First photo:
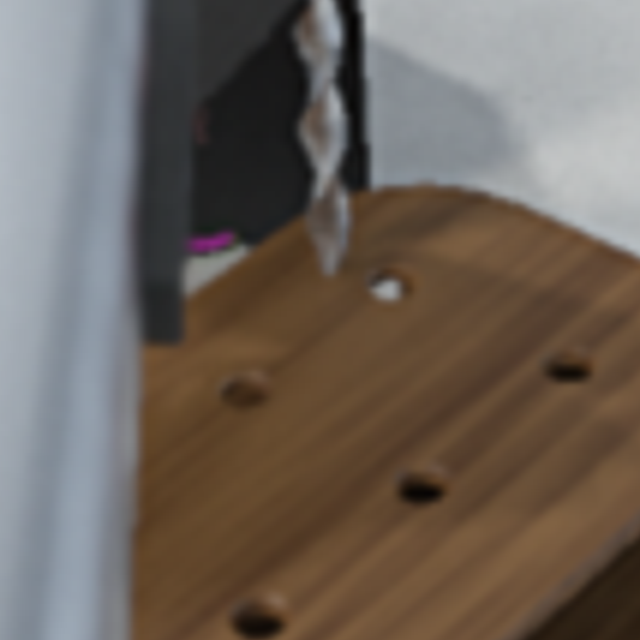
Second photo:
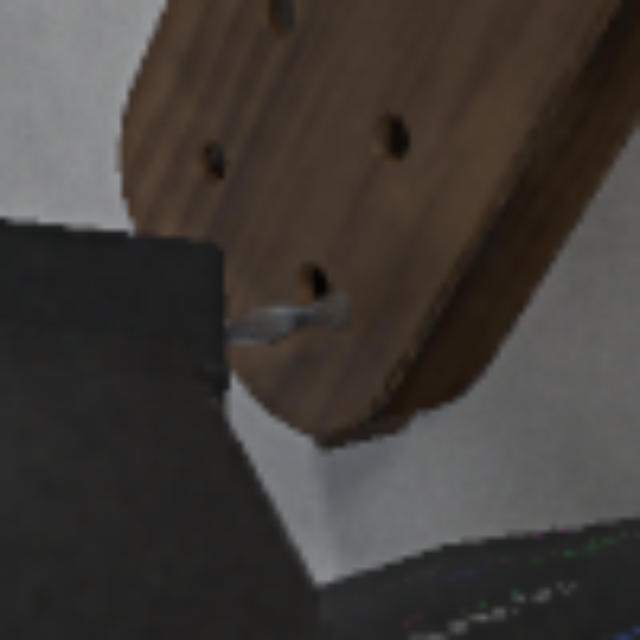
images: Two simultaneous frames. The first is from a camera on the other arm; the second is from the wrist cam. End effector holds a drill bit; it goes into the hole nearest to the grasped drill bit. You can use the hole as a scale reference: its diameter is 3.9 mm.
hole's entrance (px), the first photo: [393, 280]
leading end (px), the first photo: [330, 262]
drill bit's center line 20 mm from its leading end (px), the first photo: [319, 59]
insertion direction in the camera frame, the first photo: [0.04, 0.91, 0.42]
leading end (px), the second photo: [346, 310]
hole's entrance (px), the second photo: [312, 287]
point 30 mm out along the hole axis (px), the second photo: [48, 335]
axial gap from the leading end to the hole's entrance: 0.1 cm
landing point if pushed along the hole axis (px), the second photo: [351, 309]
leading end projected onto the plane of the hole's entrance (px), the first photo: [330, 269]
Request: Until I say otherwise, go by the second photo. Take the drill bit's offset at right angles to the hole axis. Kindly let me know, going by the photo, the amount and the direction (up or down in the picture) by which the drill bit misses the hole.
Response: Down, 3 mm
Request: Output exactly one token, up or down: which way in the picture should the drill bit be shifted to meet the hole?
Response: up
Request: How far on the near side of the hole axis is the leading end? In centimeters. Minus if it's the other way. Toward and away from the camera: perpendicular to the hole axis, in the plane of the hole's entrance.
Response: 0.5
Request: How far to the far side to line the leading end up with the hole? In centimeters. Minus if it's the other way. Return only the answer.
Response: 0.5
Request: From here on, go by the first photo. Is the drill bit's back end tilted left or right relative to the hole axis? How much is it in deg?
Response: 0 deg
